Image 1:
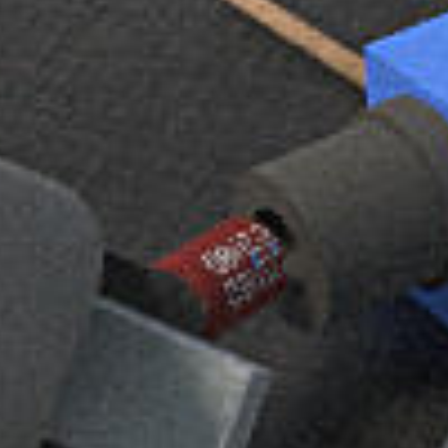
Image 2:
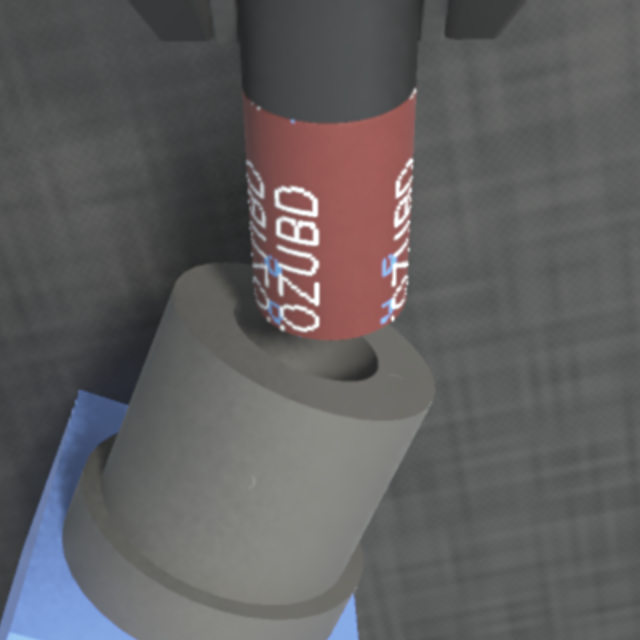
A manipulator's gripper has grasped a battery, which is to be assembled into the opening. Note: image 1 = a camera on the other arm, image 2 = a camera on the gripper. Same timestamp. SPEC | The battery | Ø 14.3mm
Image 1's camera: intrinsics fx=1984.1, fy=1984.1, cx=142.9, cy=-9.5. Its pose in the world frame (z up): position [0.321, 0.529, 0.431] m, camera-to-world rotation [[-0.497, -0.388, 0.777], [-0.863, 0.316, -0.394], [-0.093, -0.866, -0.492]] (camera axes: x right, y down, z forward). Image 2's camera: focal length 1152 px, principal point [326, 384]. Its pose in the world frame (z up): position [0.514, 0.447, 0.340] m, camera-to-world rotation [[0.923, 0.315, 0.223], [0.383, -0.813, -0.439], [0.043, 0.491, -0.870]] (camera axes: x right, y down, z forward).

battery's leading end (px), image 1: [250, 260]
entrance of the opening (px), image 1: [279, 252]
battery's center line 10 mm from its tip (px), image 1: [213, 283]
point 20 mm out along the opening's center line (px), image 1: [169, 300]
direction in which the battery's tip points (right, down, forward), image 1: [0.60, -0.25, 0.76]
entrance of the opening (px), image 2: [307, 336]
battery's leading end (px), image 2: [330, 295]
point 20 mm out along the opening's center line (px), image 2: [391, 150]
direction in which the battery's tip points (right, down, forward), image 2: [0.01, 0.75, 0.66]
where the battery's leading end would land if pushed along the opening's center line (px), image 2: [309, 340]
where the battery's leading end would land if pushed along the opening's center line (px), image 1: [278, 247]
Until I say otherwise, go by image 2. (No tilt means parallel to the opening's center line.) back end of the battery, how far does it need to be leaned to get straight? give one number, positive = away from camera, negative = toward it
+18°
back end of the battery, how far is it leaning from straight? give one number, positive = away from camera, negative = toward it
-18°
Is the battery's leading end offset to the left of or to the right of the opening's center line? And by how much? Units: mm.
right, 0.4 mm
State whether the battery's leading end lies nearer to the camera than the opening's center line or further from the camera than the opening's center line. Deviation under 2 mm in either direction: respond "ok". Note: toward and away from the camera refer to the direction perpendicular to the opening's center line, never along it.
ok
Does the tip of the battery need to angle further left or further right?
Further left
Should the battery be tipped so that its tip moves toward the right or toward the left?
Its tip should move toward the left.
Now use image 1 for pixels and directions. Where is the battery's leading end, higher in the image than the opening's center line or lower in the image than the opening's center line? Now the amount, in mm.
higher, 0.7 mm
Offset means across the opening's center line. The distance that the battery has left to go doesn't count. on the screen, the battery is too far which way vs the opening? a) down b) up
b
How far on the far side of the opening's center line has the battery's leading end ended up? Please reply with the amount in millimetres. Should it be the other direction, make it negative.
-0.3
